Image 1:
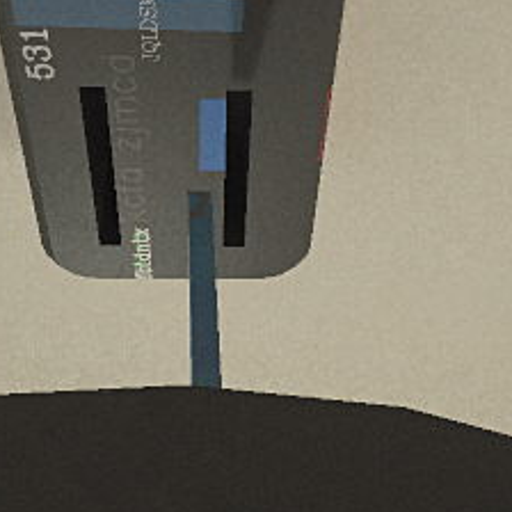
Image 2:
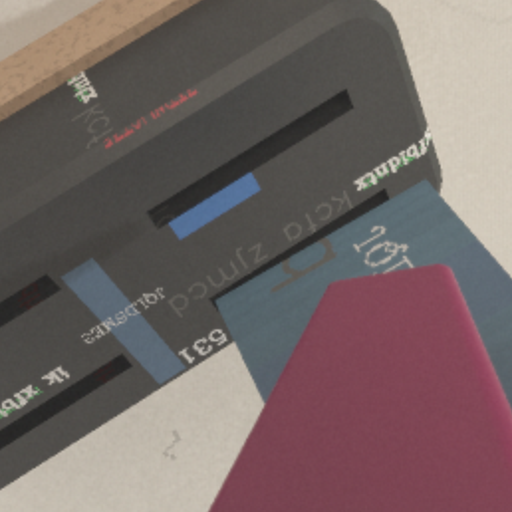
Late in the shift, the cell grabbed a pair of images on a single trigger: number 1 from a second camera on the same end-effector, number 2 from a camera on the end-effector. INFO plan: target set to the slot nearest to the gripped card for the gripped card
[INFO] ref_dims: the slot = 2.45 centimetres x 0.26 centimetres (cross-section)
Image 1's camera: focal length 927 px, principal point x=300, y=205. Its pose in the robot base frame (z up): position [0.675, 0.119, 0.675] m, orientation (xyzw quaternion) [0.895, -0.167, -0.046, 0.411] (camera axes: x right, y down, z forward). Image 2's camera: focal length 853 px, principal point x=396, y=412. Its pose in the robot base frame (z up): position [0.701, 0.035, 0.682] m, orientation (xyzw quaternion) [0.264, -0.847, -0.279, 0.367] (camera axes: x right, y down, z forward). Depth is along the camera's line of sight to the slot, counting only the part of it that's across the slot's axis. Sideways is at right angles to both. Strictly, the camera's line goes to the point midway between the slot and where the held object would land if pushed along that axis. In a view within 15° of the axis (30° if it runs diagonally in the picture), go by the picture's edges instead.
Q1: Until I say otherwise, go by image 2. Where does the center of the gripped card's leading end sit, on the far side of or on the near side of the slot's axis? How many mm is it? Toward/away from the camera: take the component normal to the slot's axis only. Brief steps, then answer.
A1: Image 2: leading end at x=323, y=245, slot at x=251, y=159
Image 1: leading end at x=199, y=275, slot at x=236, y=175
Let g be the gap along the axis, d the offset away from image 2's camera, and s the offset to the right in image 2
s ≈ 0.5 mm
In image 2 it looks 10.6 mm out along the axis: 0.59 g + 0.81 d = 10.6
In image 1 it looks -3.8 mm across the axis (right is positive): -1.0 d + 0.1 s = -3.8
Solving: g = 12.7 mm, d = 3.8 mm
=> Far side, 3.8 mm
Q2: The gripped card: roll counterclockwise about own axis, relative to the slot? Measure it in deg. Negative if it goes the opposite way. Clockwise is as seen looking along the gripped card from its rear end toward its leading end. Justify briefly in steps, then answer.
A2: Across its leading end, its midline runs from x=219, y=306 to x=427, y=185
Matched to the slot, that would run from x=219, y=306 to x=427, y=185
So it's rolled about 0°
=> 0
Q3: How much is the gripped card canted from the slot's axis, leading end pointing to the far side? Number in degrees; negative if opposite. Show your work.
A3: If it were straight, the gripped card would be seen about 43° from end-on
It's seen about 40° from end-on
Its rear end leans 43 - 40 = 3° to the near side, so its leading end points to the far side
=> 3
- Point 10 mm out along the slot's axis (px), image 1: x=237, y=247
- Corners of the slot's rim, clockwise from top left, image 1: x=226, y=89, x=252, y=90, x=244, y=246, x=222, y=246
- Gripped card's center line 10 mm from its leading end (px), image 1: x=202, y=358
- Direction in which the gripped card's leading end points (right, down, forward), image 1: [-0.10, -0.71, 0.69]
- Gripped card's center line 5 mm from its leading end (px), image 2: x=342, y=274
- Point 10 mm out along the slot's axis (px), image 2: x=290, y=210
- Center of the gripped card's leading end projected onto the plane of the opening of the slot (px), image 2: x=273, y=180
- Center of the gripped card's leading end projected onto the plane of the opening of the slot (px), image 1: x=201, y=181
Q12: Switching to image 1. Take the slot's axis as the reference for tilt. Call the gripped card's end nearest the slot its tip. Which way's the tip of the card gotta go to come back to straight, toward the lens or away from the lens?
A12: Toward
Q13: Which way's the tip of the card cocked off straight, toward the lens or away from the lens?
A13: Away
